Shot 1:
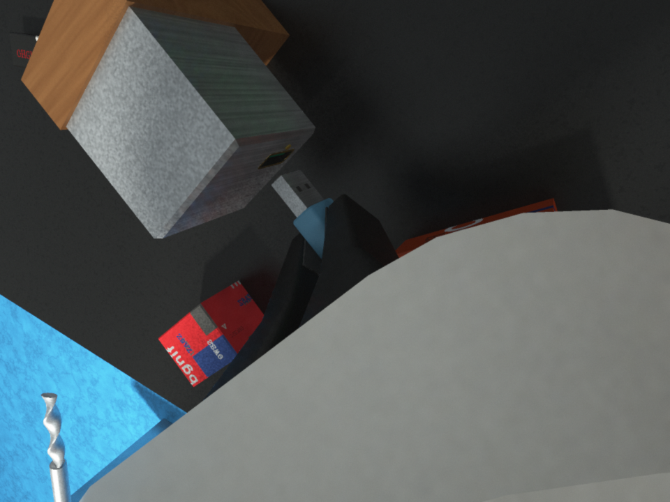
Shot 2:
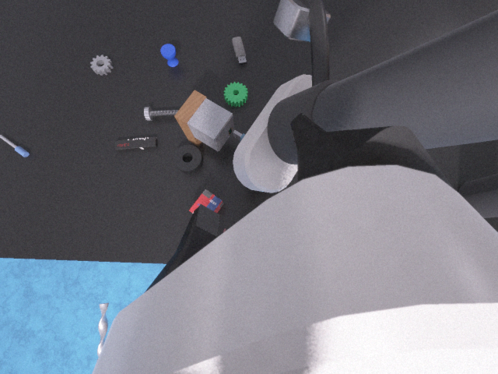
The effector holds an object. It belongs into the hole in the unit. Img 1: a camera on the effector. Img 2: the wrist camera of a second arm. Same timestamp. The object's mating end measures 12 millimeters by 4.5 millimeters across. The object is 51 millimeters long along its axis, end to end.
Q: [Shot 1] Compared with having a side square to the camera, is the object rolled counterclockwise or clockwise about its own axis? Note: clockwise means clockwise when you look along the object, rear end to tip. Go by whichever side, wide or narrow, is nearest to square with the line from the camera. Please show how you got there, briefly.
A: Across its tip, its midline runs from (281, 181) to (290, 172)
Square to the camera, that would run from (279, 181) to (292, 172)
So it's rolled about 28° counterclockwise
Answer: Counterclockwise
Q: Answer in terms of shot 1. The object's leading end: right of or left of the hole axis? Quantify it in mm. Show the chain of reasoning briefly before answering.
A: Tip at (286, 177), hole at (276, 158)
Gap along the axis ≈ 6.3 mm
Pushed straight in, it lands at (272, 159)
Its miss has a component of 4.0 px left
Scale that way ≈ 3.44 px/mm
Offset = 4.0 / 3.44 = 1.2 mm
Answer: 1.2 mm left
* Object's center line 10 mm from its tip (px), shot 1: (307, 204)
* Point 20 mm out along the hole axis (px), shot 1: (319, 211)
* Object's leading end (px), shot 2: (234, 133)
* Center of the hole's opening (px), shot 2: (230, 131)
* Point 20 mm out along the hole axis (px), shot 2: (242, 139)
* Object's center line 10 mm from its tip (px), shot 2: (240, 136)
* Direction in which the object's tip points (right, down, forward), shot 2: [-0.84, -0.53, 0.12]
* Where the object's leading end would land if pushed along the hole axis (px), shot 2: (230, 130)
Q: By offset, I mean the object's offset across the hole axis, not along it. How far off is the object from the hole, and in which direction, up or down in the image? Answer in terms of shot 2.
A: 0.7 mm up
